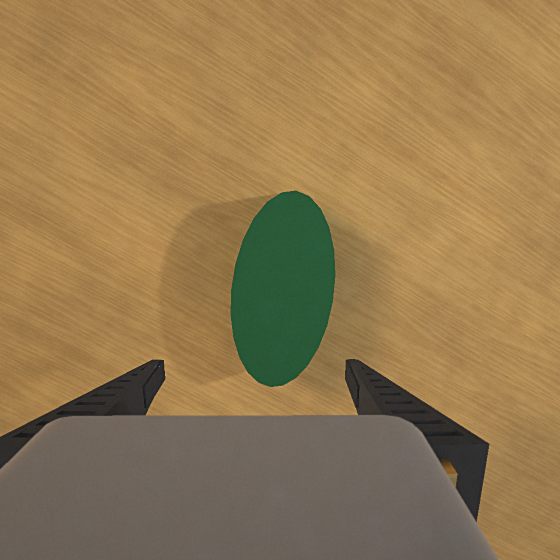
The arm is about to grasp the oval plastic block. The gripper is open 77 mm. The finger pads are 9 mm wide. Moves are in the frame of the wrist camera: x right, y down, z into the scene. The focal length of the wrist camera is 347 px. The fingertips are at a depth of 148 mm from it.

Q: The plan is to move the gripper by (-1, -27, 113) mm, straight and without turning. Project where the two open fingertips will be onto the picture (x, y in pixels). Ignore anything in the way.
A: (213, 294) and (316, 294)

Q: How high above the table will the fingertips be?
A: 3 mm

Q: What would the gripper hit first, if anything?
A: The oval plastic block

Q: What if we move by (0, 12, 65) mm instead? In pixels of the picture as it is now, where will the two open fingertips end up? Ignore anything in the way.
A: (199, 361) and (325, 361)

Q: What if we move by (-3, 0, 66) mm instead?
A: (195, 341) and (320, 341)

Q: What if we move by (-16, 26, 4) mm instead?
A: (131, 427) and (307, 427)

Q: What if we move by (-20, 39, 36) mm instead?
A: (149, 425) and (295, 425)
